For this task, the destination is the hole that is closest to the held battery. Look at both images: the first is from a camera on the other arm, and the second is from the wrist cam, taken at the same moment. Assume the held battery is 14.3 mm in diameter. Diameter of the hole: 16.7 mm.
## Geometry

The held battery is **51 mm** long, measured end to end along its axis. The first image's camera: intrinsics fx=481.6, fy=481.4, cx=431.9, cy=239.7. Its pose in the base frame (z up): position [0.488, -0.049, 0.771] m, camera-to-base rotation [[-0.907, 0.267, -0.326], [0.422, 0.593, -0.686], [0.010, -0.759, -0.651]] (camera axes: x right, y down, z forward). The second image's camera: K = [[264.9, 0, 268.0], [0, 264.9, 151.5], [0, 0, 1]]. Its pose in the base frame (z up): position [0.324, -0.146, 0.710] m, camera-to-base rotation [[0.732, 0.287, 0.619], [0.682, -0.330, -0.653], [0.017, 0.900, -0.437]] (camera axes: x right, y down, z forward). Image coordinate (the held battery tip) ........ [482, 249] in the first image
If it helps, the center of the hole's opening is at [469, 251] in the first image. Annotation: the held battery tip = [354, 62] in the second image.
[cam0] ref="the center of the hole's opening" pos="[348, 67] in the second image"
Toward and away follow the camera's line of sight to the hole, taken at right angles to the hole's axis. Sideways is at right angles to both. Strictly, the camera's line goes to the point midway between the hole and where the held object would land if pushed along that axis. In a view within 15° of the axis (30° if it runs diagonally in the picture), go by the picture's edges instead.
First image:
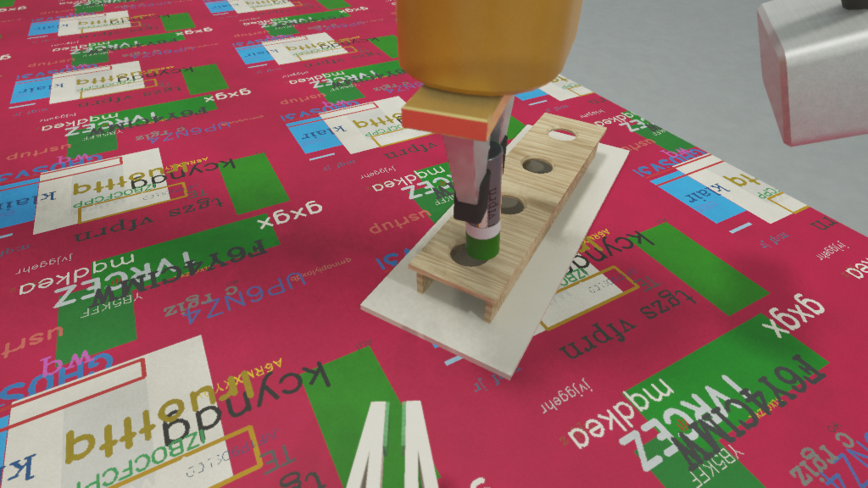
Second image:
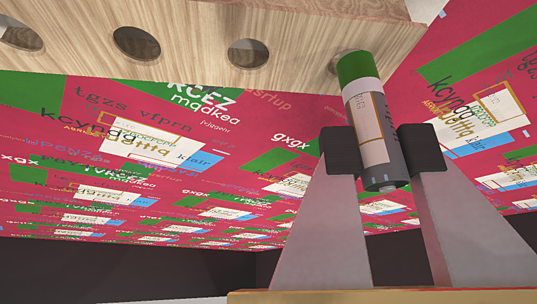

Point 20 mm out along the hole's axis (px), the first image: [472, 215]
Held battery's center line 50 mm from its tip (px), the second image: [386, 186]
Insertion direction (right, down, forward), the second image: [-0.02, -0.90, 0.44]
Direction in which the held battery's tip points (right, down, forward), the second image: [-0.09, -0.92, 0.38]
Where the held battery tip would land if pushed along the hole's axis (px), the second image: [352, 56]
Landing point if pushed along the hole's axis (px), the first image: [482, 254]

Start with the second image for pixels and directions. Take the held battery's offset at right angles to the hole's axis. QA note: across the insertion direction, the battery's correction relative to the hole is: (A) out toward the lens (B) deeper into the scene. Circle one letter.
B

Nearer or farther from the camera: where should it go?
farther

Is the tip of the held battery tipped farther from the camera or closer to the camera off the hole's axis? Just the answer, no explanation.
Closer

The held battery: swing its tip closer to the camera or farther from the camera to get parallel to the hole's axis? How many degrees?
Farther, 5°

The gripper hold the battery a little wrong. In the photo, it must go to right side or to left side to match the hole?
Left side

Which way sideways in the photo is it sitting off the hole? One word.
right

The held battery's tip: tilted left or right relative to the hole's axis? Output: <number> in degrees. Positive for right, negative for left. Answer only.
-2
